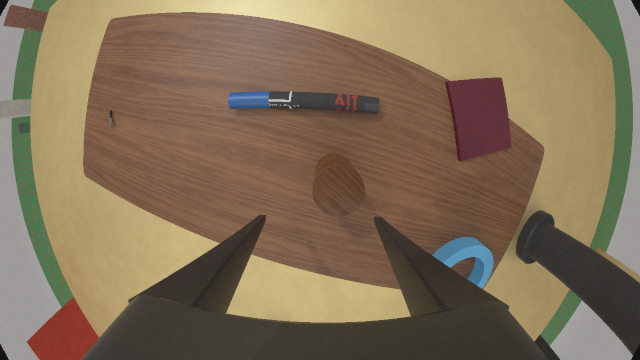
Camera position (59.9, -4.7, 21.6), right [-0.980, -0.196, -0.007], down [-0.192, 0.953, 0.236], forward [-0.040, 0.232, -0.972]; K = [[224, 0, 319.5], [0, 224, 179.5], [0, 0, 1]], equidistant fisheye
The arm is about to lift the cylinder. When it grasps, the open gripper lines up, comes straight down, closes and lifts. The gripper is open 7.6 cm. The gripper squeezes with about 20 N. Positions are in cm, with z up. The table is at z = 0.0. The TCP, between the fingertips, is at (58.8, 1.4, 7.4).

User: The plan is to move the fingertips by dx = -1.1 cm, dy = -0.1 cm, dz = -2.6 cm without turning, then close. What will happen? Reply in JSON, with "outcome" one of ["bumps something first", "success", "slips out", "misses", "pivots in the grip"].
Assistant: {"outcome": "slips out"}
